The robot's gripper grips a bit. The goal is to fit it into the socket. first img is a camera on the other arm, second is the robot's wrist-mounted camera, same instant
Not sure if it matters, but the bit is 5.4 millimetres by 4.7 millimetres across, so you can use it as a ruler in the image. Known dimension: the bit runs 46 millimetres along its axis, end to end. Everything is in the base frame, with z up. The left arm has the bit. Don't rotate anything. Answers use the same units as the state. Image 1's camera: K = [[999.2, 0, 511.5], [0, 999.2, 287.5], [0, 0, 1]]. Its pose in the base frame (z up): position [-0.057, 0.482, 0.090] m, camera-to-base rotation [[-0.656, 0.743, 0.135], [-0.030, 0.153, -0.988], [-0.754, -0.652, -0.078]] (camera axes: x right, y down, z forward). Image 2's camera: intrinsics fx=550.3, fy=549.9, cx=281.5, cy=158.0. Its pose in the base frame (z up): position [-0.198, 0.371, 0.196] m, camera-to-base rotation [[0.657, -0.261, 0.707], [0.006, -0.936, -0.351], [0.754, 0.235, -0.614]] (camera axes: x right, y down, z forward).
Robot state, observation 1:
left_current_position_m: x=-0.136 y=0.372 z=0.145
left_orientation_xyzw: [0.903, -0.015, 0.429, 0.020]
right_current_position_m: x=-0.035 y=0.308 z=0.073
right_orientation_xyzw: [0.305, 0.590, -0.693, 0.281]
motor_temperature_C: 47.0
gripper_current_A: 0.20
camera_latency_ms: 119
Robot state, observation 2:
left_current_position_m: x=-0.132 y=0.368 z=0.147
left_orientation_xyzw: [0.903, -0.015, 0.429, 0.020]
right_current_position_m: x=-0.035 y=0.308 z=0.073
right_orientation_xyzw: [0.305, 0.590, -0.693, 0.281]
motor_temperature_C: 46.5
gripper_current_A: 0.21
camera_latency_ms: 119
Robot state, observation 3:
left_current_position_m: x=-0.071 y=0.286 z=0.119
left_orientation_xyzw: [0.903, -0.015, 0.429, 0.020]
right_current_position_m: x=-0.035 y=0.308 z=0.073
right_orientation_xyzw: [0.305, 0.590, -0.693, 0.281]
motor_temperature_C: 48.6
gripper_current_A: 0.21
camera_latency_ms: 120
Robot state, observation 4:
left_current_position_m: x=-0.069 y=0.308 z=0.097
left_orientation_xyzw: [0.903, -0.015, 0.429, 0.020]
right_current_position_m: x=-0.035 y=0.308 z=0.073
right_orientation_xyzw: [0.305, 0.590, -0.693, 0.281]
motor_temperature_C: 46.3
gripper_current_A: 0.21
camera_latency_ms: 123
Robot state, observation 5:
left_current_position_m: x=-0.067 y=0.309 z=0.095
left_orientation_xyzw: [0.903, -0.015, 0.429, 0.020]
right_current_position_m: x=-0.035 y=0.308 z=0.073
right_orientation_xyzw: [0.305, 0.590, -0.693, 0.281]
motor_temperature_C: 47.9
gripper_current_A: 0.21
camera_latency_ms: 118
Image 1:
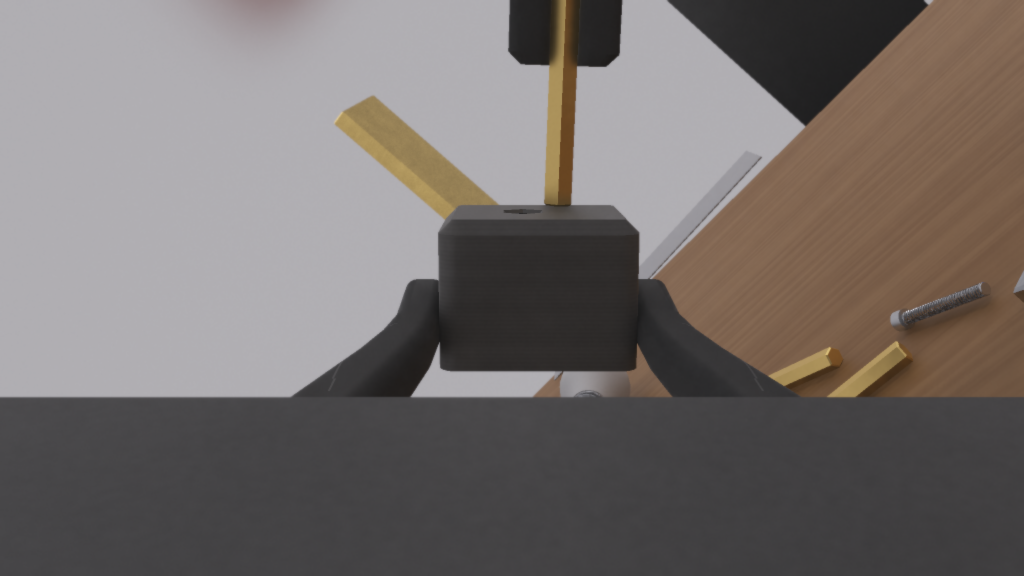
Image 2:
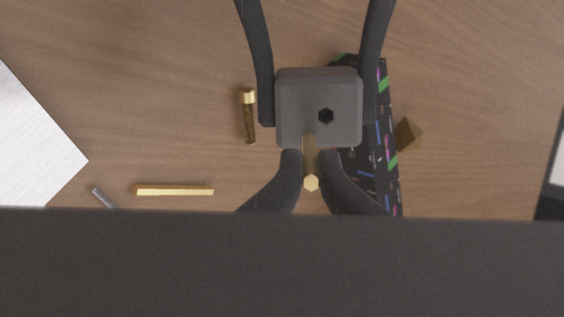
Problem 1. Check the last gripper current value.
0.21 A
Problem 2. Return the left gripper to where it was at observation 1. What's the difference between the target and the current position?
x=-0.069 y=0.063 z=0.050
